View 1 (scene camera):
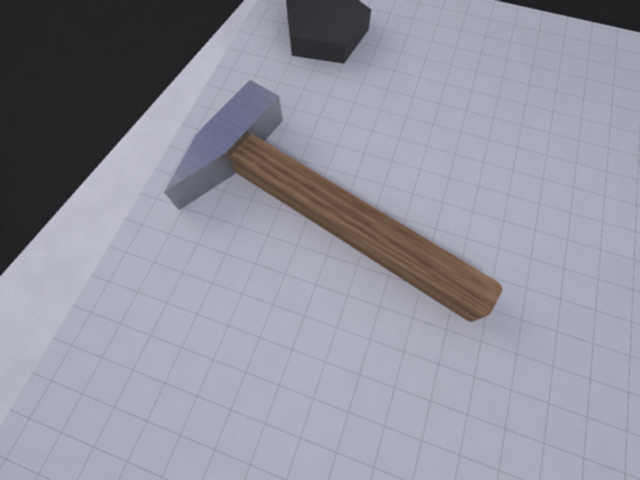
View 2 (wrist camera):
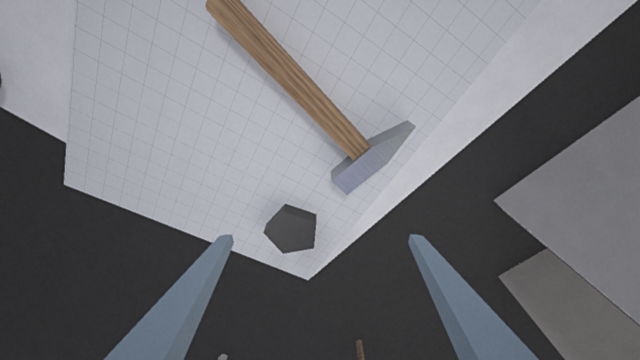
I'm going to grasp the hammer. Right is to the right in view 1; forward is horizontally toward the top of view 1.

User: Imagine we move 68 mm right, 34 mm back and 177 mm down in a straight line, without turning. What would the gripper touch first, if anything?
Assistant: The hammer
